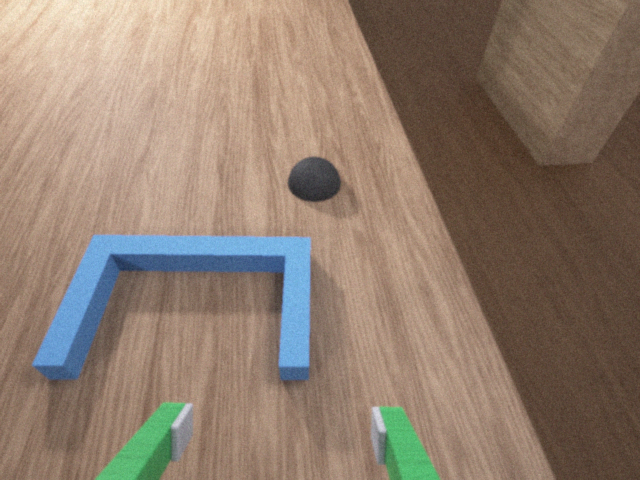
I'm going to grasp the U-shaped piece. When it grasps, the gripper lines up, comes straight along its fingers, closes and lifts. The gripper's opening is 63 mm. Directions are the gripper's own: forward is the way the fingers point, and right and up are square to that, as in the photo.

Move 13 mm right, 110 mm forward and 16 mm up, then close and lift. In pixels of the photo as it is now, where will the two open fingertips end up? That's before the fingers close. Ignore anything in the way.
(267, 303) and (369, 305)

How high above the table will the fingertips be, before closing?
12 mm

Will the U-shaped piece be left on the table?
No.

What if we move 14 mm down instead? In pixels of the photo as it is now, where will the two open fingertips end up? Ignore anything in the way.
(193, 456) and (370, 459)

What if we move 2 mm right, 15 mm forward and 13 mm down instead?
(210, 432) and (370, 435)

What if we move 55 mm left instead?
(37, 416) and (217, 419)

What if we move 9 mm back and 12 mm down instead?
(185, 467) and (373, 470)

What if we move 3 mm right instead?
(202, 419) and (380, 422)

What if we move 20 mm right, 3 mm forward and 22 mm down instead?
(250, 473) and (421, 476)

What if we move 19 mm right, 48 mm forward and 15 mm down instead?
(264, 398) and (396, 401)

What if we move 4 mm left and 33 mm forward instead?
(207, 379) and (352, 382)
